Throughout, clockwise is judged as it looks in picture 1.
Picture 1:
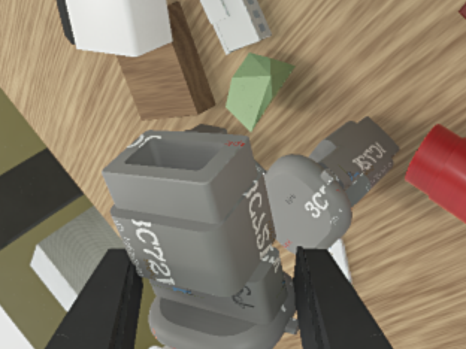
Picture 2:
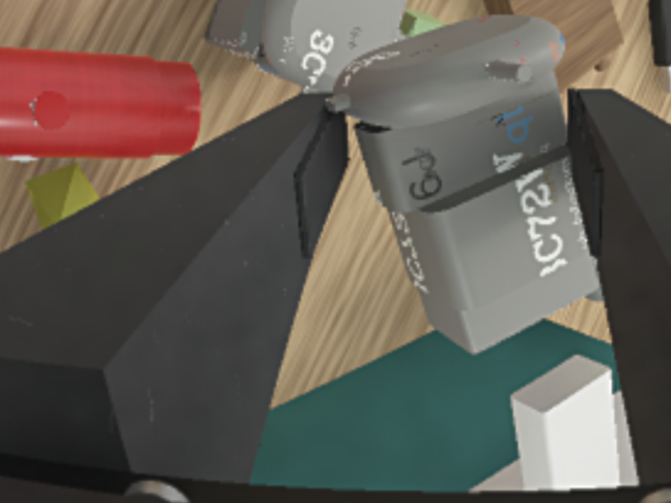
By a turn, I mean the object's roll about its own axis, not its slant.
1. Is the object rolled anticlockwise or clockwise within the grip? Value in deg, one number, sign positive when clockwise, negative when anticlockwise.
+30

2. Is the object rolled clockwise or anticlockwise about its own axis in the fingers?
Clockwise
